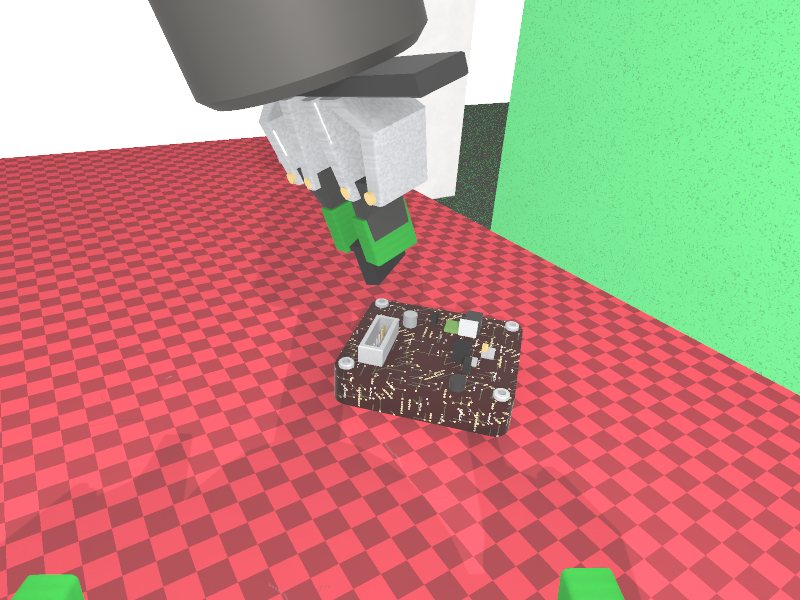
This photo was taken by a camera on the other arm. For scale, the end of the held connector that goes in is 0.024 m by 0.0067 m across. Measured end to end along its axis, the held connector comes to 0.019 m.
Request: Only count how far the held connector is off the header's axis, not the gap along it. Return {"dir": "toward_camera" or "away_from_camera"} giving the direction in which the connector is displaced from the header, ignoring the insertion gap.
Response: {"dir": "toward_camera"}
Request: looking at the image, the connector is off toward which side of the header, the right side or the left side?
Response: the right side
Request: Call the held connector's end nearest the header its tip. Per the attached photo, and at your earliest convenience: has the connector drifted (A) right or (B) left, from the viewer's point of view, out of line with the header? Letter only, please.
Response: A
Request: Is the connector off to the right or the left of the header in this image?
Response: The right
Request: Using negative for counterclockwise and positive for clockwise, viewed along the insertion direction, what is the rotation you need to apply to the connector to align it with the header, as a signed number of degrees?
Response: -15°
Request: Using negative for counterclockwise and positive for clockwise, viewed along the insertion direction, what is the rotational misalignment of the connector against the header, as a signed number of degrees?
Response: +15°
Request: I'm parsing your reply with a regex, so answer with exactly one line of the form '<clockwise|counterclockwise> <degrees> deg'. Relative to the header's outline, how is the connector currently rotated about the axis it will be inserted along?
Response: clockwise 15 deg
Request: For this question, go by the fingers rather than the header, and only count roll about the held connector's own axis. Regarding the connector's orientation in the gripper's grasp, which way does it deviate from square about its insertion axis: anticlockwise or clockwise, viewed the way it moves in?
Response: Anticlockwise
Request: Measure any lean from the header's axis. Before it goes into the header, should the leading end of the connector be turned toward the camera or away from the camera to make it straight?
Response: toward
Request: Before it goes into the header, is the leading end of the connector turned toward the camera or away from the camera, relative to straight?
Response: away
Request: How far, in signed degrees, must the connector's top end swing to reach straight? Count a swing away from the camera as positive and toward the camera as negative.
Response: +3°
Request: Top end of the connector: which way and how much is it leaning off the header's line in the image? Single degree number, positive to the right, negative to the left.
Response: -19°
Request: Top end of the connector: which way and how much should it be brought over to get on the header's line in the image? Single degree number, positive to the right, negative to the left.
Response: 19°
